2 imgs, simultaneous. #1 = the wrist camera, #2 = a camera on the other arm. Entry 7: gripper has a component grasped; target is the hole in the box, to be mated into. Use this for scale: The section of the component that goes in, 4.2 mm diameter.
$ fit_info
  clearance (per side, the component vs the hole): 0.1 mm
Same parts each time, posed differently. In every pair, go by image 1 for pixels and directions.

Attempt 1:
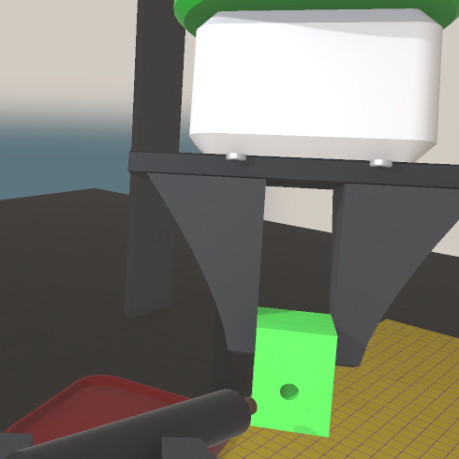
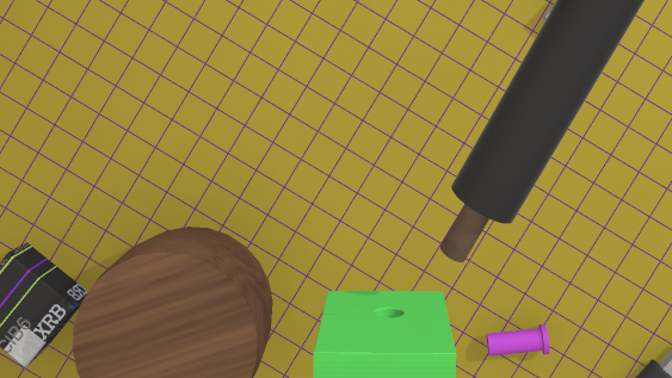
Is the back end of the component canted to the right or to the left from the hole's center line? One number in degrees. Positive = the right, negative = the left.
-26
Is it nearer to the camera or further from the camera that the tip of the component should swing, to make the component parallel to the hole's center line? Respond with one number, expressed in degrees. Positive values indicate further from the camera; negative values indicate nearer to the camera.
-14
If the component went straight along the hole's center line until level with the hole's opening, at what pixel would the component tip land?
(250, 389)
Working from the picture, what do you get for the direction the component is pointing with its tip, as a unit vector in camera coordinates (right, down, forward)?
[0.67, 0.08, 0.74]

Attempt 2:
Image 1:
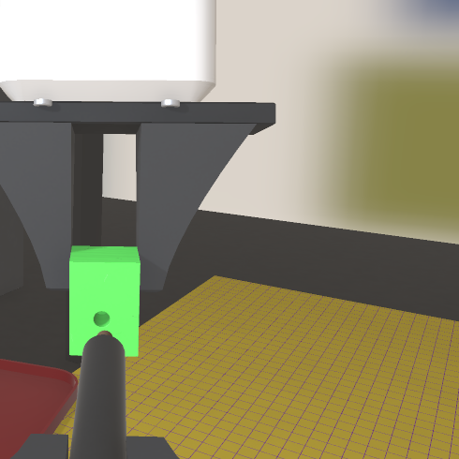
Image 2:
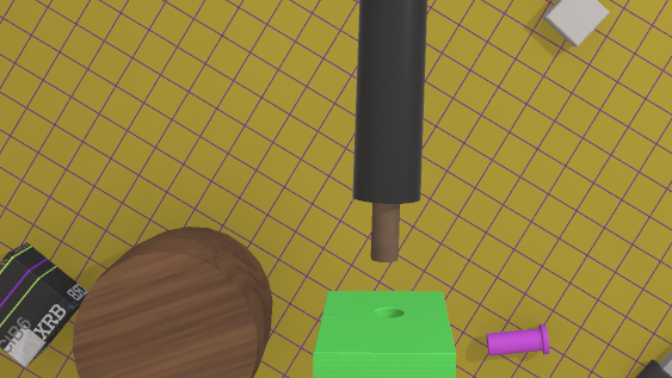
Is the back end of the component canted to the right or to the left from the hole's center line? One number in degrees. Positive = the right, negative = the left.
-2
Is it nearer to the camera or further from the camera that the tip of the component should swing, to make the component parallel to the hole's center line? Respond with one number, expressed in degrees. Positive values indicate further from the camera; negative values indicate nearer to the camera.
2
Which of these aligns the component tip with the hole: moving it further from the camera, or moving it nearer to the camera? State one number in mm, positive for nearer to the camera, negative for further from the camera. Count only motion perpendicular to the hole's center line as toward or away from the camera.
1.9
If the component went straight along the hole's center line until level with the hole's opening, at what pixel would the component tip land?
(104, 326)
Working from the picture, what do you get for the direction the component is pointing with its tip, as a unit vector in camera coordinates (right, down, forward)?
[0.07, -0.22, 0.97]

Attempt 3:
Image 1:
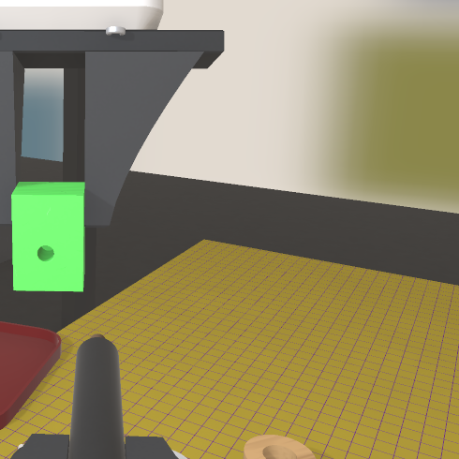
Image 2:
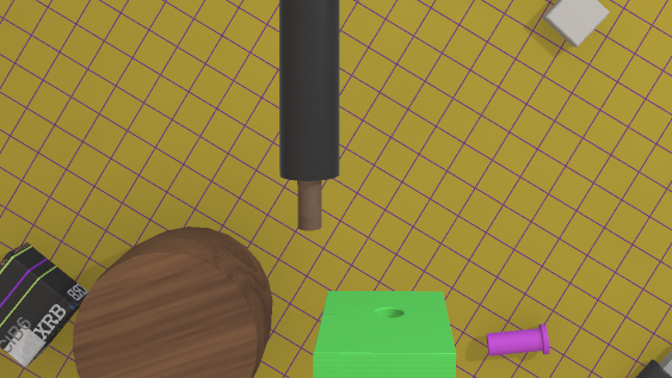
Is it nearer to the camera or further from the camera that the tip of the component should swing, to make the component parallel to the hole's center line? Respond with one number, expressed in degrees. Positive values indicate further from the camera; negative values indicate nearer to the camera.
-2
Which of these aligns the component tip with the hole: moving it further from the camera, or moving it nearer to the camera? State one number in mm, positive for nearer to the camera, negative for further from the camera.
19.1
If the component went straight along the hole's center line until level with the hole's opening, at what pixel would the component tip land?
(97, 327)
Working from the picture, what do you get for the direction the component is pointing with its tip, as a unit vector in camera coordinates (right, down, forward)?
[0.04, -0.20, 0.98]

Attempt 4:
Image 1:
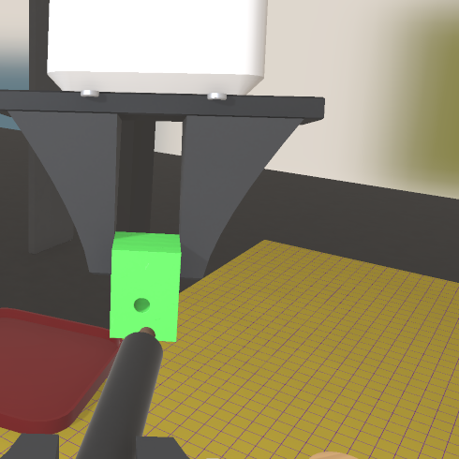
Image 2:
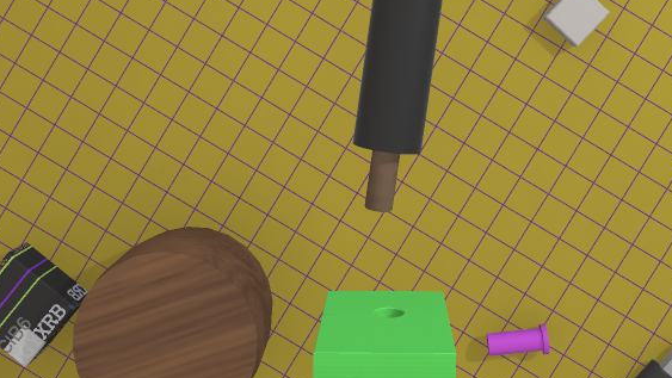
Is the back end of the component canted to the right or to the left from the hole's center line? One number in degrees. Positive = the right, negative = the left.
-8
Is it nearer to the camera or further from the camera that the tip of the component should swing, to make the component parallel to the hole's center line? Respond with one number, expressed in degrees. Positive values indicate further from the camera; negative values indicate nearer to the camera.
0
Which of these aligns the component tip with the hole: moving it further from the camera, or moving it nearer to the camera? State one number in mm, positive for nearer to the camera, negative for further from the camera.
0.7
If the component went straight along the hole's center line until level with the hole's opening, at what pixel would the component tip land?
(148, 308)
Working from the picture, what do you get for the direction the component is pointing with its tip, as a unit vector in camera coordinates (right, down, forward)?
[0.25, -0.24, 0.94]
